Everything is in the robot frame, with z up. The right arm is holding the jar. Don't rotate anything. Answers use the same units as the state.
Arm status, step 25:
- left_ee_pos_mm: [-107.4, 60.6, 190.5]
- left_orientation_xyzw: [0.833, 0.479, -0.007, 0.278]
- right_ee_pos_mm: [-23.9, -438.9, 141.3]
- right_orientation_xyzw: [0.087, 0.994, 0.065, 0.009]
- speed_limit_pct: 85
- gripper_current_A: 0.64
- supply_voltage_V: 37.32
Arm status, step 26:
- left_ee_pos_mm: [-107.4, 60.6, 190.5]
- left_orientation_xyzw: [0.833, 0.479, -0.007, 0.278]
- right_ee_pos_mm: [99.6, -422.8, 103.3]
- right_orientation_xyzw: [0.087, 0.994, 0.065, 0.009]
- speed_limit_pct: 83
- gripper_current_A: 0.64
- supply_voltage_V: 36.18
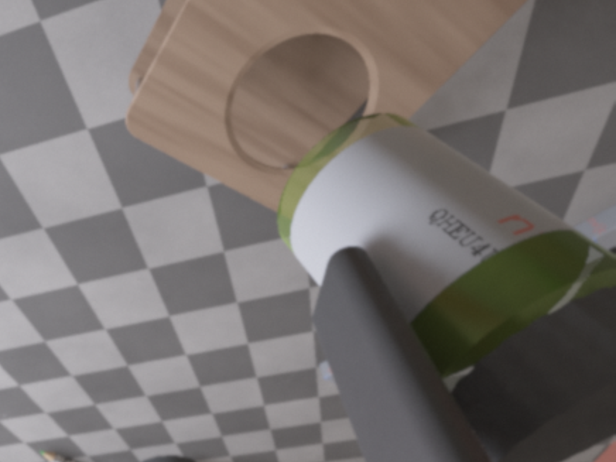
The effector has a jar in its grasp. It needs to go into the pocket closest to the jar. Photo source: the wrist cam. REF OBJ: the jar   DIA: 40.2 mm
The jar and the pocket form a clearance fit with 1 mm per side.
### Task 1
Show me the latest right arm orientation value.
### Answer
[0.087, 0.994, 0.065, 0.009]

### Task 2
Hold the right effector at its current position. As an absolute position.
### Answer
[99.6, -422.8, 103.3]
